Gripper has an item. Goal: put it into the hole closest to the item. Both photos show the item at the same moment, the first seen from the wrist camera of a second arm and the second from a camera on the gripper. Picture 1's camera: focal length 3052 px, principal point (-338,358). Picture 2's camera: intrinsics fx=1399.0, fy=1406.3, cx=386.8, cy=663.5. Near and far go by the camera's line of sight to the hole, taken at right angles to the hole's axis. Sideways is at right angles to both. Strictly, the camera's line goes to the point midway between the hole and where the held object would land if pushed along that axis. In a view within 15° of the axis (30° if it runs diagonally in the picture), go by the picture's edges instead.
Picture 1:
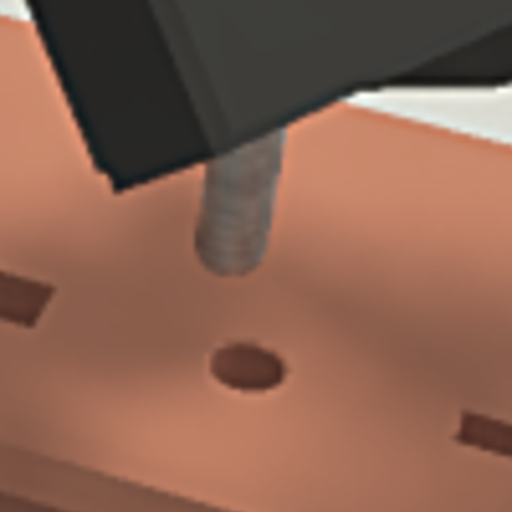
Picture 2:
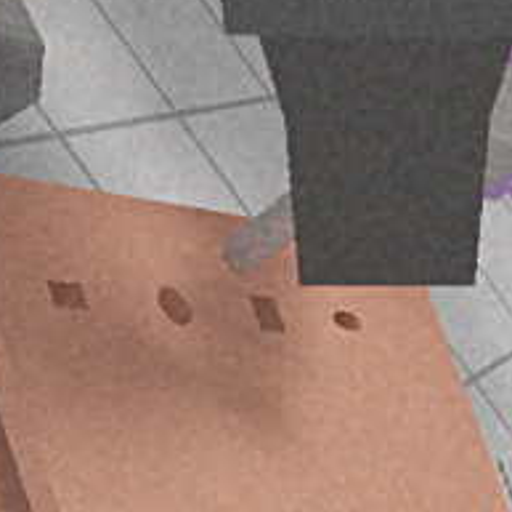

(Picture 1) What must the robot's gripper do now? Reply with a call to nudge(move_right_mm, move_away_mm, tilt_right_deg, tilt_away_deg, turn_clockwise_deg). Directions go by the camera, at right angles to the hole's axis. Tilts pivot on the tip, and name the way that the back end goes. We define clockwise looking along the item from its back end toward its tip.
nudge(2.3, 0.9, 0, 0, 0)
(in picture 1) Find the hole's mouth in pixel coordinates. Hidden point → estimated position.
(246,365)
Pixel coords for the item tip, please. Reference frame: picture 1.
(226,269)
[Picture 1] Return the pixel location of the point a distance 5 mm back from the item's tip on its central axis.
(236,205)
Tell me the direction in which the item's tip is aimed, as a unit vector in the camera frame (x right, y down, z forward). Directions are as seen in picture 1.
[-0.01, 0.77, 0.64]
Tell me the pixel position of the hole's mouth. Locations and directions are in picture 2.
(175,305)
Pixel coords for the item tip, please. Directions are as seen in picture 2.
(229,263)
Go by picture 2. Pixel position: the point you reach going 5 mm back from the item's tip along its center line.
(257,241)
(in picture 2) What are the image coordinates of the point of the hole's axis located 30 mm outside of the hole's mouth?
(356,167)
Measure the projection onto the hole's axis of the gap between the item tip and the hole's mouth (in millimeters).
8 mm
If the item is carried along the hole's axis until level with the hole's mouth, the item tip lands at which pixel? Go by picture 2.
(185,296)
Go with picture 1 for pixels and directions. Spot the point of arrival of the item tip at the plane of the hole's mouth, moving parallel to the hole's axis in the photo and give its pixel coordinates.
(209,367)
